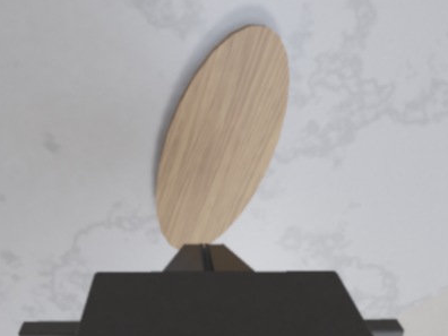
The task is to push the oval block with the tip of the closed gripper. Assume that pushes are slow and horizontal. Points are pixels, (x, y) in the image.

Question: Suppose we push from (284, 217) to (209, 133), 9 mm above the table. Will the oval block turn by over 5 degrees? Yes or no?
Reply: No
